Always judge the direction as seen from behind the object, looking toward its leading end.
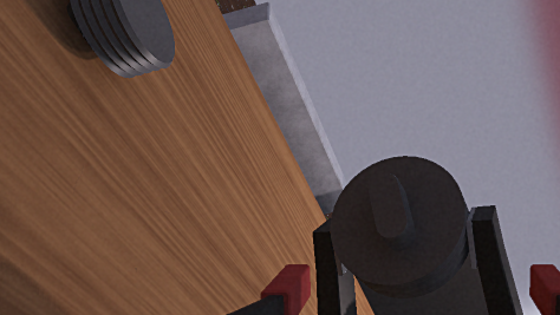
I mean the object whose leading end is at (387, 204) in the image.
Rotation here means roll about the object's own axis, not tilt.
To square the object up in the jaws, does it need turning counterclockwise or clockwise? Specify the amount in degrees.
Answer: 15° counterclockwise
